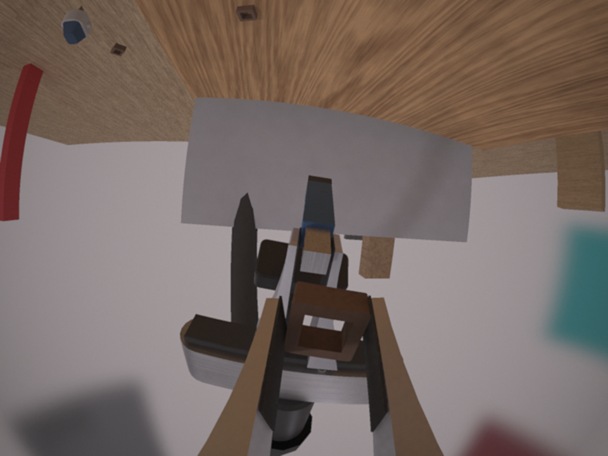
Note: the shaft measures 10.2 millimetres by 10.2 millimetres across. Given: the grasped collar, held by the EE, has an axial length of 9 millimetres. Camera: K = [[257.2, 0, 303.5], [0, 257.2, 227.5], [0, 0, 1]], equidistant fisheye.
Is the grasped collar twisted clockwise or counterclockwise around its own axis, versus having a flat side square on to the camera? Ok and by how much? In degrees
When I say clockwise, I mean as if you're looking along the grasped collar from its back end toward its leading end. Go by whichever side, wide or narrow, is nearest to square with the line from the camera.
10° clockwise

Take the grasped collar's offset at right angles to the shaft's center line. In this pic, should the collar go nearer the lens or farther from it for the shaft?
Farther

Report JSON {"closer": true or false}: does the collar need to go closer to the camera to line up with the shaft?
{"closer": false}

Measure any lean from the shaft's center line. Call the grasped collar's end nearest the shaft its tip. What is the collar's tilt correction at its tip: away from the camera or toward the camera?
The tip needs 8° toward the camera.

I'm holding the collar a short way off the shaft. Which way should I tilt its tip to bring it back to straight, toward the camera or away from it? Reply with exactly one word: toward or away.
toward

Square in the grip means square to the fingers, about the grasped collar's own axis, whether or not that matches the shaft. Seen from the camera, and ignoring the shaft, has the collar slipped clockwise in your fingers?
Yes

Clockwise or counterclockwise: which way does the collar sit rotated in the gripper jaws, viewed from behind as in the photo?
Clockwise

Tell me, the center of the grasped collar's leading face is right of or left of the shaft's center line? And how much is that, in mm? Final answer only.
4 mm right

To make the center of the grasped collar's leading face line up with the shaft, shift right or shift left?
Left

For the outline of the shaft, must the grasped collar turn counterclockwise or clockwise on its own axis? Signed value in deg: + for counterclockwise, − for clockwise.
+1

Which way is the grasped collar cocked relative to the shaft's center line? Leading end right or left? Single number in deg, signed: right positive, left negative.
+2

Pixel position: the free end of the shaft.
(315, 262)

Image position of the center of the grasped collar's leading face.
(325, 313)

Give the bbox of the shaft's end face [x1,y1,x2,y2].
[300, 250, 331, 274]

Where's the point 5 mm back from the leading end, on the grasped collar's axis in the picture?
(324, 325)

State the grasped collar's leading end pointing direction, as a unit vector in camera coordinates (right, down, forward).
[0.10, -0.40, 0.91]

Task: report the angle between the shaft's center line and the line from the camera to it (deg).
39

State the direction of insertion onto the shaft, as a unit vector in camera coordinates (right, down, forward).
[0.06, -0.52, 0.85]

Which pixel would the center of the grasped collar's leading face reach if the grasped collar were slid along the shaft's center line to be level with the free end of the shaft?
(325, 259)

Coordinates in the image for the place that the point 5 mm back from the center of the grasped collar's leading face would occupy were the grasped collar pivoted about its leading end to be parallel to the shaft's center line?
(325, 326)
